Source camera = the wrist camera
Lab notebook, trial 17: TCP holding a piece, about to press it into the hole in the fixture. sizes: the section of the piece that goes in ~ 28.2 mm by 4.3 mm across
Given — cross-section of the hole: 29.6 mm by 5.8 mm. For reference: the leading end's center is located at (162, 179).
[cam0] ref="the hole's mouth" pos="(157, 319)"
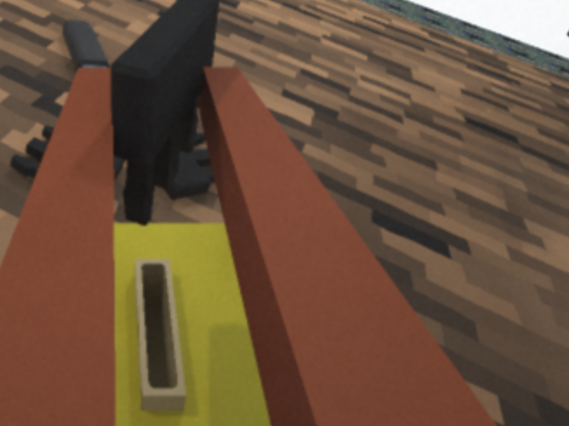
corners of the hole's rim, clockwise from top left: (140, 263), (164, 263), (178, 388), (148, 388)
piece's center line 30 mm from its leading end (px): (170, 46)
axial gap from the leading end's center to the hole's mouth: 33.7 mm
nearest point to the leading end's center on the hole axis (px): (166, 204)
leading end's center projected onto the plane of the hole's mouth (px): (154, 292)
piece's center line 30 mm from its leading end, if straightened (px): (172, 45)
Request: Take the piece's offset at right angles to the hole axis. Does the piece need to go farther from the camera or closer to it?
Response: Closer to the camera, by 6.7 mm.
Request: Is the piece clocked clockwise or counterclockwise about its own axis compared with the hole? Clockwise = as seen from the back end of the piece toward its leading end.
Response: clockwise
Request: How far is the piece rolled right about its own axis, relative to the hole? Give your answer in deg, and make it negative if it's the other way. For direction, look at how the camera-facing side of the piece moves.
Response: -28
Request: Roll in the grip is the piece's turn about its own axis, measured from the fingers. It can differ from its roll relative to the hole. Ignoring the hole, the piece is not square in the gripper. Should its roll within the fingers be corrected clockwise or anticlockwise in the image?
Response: Anticlockwise
